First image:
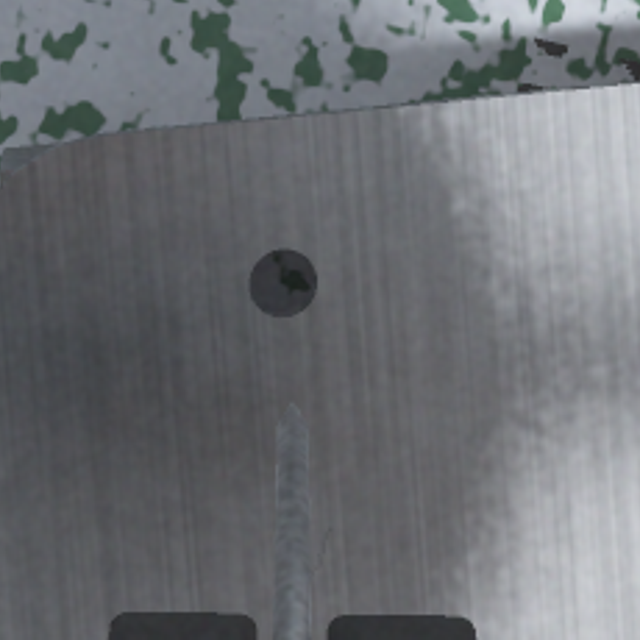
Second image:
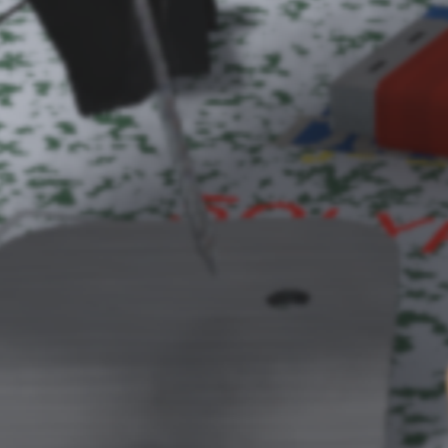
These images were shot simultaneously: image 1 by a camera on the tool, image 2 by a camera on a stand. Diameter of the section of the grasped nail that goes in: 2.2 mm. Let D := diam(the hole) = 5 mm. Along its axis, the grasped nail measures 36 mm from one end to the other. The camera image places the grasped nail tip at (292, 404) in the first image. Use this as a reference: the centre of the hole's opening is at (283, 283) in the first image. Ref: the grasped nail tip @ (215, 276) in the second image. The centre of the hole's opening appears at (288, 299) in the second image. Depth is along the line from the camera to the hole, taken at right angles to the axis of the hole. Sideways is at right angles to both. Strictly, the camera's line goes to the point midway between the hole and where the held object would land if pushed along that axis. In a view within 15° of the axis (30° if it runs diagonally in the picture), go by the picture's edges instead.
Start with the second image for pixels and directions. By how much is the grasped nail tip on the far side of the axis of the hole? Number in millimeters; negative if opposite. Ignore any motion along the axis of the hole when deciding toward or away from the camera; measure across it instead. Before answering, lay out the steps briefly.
The second image: tip at (215, 276), hole at (288, 299)
The first image: tip at (292, 404), hole at (283, 283)
Let g be the gap along the axis, d the offset away from the second image's camera, and s the offset to the right in the second image
s ≈ -7.8 mm
In the second image it looks 2.9 mm out along the axis: 0.91 g + 0.41 d + 0.01 s = 2.9
In the first image it looks -4.2 mm across the axis (right is positive): -0.92 d + 0.39 s = -4.2
Solving: g = 2.7 mm, d = 1.3 mm
So: 1.3
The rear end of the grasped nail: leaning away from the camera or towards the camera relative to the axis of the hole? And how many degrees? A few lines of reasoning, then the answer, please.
If it were straight, the grasped nail would be seen about 66° from end-on
It's seen about 79° from end-on
Its rear end leans 79 - 66 = 13° away from the camera, so its tip points towards the camera
So: away, 13 deg
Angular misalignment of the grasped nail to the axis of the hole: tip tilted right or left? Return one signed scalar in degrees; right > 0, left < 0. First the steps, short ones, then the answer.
Tip at (215, 276)
30 mm back along its center line: (138, 9)
If it were straight, that would be at (194, 13)
The difference has a component of 56.7 px left
At about 9.51 px/mm, that's 56.7 / 9.51 = 6.0 mm
Its rear end leans asin(6.0 / 30) = 12° that way, so its tip points right
So: 12
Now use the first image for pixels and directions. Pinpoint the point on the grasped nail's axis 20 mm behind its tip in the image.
(292, 597)
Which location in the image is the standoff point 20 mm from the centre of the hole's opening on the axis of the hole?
(339, 366)
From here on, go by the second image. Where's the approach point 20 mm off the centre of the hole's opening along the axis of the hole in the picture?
(276, 127)
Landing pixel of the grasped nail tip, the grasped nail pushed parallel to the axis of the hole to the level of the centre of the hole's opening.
(217, 299)
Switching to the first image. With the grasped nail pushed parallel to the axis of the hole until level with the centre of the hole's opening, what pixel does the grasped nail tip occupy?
(286, 392)
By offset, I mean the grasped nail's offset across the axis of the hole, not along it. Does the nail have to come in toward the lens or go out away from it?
in
